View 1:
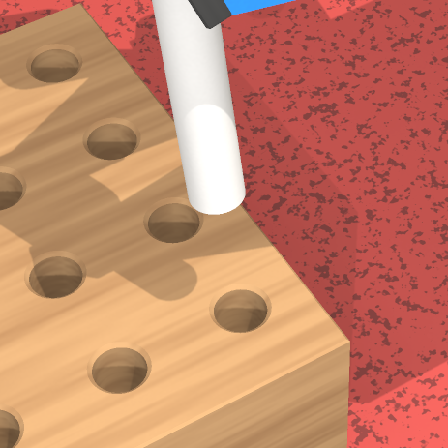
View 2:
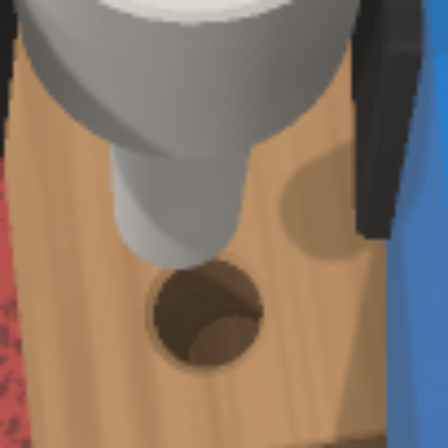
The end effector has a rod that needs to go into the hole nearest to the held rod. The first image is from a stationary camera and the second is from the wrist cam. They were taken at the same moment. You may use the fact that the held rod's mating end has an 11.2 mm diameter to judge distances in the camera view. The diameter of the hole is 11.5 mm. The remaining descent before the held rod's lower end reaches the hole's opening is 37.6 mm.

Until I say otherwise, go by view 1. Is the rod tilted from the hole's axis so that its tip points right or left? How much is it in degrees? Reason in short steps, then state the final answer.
Tip at (217, 196)
30 mm back along its center line: (197, 79)
If it were straight, that would be at (210, 88)
The difference has a component of 11.7 px left
At about 5.49 px/mm, that's 11.7 / 5.49 = 2.1 mm
Its upper end leans asin(2.1 / 30) = 4° that way, so its tip points right
Answer: 4 degrees right

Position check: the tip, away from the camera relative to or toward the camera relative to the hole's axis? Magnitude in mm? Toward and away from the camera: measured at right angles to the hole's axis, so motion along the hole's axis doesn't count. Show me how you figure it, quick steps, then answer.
Tip at (217, 196), hole at (240, 307)
Gap along the axis ≈ 37.6 mm
Pushed straight in, it lands at (225, 312)
Its miss has a component of 3.2 px toward the camera
Scale that way ≈ 3.7 px/mm
Offset = 3.2 / 3.7 = 0.9 mm
Answer: 0.9 mm toward

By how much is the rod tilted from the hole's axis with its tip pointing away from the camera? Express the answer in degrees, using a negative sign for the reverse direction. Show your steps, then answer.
If it were straight, the rod would be seen about 41° from end-on
It's seen about 46° from end-on
Its upper end leans 46 - 41 = 5° away from the camera, so its tip points toward the camera
Answer: -5
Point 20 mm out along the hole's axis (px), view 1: (237, 248)
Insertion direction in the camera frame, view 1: [-0.04, 0.62, 0.79]
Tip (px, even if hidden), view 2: (177, 208)
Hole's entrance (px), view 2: (207, 311)
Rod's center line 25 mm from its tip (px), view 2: (181, 133)
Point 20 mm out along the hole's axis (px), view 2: (190, 279)
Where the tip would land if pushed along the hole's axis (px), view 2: (210, 279)

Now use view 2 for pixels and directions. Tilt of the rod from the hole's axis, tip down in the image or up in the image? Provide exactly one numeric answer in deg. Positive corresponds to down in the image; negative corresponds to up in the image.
2
